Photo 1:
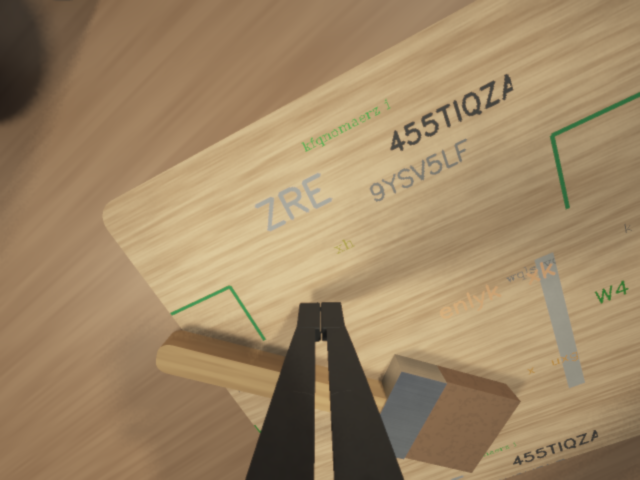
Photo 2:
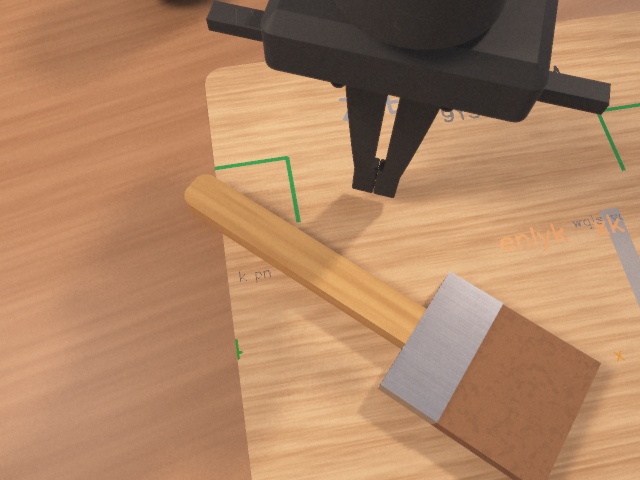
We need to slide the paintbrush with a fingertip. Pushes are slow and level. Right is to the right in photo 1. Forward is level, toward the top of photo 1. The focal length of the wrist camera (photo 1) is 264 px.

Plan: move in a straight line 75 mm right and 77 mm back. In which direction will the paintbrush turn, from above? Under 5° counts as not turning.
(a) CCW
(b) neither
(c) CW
c

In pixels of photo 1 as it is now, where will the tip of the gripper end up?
[448, 424]

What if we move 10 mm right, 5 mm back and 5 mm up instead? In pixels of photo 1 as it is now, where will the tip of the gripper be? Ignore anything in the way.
[341, 322]

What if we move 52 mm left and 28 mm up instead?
[188, 347]
